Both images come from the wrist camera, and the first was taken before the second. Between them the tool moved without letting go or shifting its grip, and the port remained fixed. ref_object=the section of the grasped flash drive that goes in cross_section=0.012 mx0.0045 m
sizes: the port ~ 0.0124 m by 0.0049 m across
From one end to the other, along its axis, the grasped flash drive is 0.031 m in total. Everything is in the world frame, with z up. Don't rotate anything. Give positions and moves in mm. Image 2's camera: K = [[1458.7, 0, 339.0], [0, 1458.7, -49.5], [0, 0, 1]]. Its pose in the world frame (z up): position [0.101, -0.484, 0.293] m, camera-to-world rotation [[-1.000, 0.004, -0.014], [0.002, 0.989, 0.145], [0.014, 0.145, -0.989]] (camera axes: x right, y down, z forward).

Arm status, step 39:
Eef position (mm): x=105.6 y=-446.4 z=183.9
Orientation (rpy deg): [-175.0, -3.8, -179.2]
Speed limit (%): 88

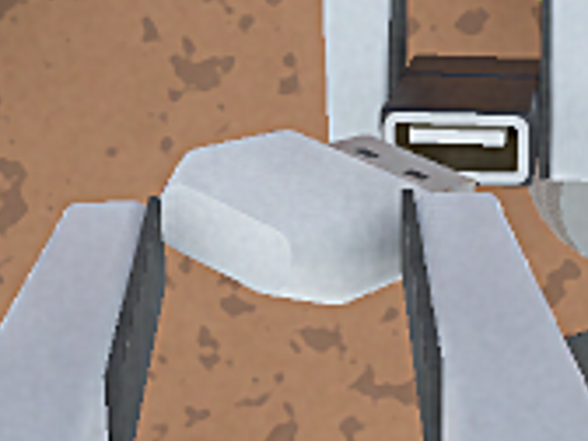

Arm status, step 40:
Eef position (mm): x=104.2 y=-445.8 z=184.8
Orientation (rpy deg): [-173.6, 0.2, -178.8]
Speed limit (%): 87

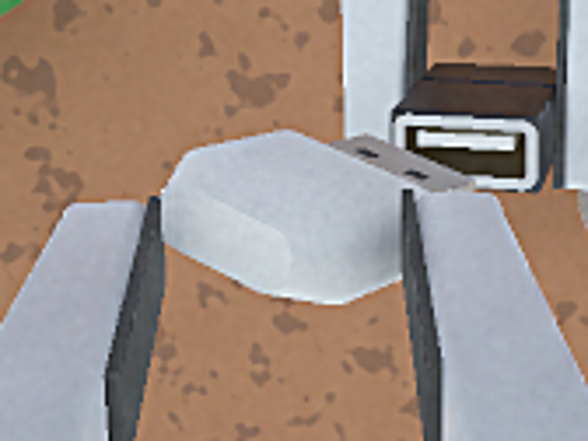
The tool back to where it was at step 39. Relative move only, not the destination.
x=1.4 y=-0.6 z=-0.9
